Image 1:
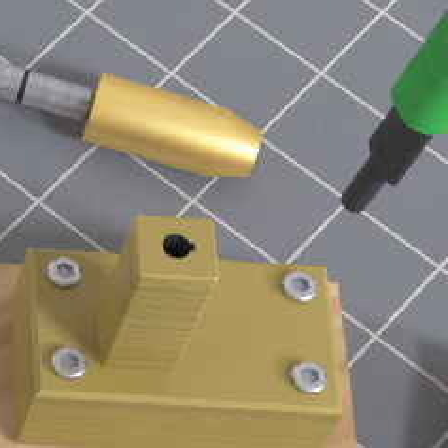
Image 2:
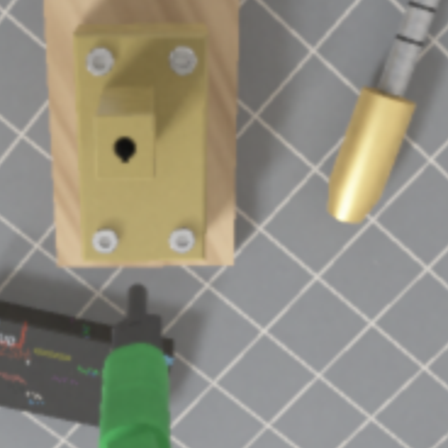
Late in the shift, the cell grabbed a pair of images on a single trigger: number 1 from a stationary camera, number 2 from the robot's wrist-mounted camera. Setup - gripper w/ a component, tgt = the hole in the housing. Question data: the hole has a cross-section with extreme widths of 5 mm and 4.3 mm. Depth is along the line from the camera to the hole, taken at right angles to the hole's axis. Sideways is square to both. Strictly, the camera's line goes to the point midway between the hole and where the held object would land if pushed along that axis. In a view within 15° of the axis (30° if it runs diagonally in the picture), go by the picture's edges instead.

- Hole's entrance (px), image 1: [176, 246]
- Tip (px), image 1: [353, 202]
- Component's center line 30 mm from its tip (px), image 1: [434, 91]
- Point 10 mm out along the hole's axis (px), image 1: [191, 212]
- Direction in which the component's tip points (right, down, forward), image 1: [-0.12, 0.53, 0.84]
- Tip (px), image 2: [137, 293]
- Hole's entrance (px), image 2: [124, 148]
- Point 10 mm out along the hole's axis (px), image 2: [123, 160]
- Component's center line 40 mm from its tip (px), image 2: [135, 416]
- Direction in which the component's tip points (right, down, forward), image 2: [-0.01, -0.50, 0.87]
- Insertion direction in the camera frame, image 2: [-0.01, -0.40, 0.92]
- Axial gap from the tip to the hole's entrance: 12.2 mm
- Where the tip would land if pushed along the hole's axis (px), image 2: [138, 270]
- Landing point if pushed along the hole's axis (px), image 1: [331, 243]
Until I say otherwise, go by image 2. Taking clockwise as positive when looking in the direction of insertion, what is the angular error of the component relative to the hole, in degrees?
-15°
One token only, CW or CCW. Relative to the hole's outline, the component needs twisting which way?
CW
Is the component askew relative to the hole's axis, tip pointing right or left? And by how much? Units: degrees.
Left, 1°
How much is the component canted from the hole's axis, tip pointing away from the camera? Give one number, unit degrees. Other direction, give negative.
-6
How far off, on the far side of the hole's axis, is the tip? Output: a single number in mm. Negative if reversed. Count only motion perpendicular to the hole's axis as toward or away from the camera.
23.8
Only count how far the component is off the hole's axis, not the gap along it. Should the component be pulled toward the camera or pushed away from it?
pulled
